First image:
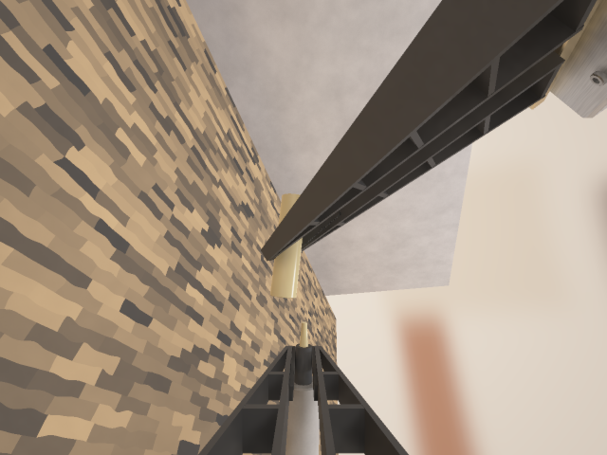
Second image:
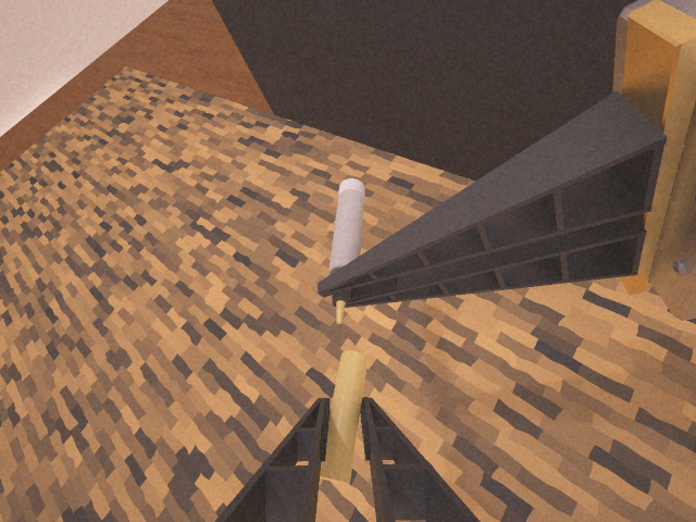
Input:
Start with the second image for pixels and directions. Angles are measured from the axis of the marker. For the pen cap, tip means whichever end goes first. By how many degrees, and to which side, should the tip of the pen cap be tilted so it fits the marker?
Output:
6° to the left

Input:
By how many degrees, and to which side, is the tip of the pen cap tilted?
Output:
6° to the right

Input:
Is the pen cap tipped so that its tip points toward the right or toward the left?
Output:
Its tip points toward the right.

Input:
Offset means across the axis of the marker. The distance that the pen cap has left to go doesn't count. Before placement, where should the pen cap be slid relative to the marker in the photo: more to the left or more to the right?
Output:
It should be slid more to the left.

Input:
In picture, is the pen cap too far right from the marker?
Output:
Yes

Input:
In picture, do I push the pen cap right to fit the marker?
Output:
No

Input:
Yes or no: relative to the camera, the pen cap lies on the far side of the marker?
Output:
Yes

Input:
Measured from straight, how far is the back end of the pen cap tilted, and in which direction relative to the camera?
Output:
2°, toward the camera
